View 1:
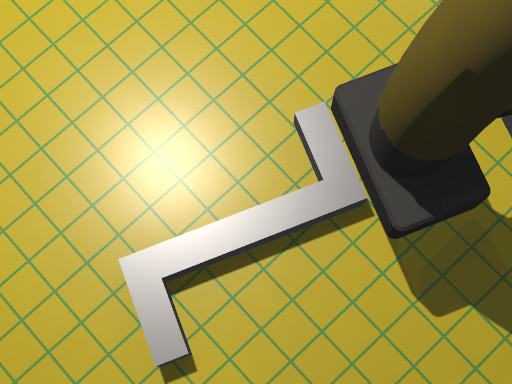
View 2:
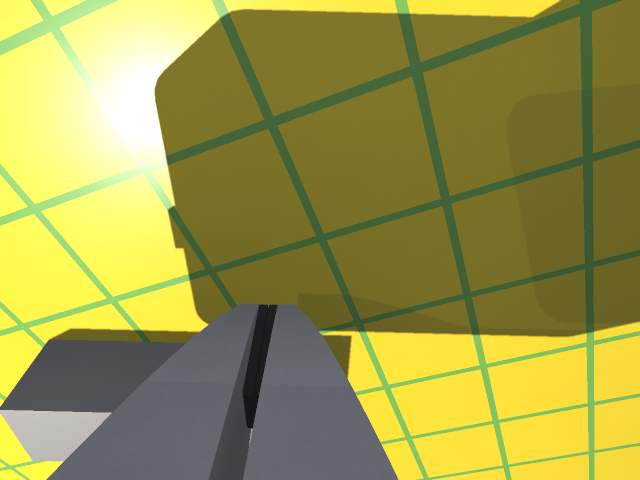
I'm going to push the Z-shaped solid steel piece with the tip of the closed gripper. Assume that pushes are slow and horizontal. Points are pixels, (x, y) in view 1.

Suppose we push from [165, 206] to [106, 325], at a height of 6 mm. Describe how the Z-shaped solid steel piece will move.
It slides, and turns counterclockwise by about 15° (seen from above).
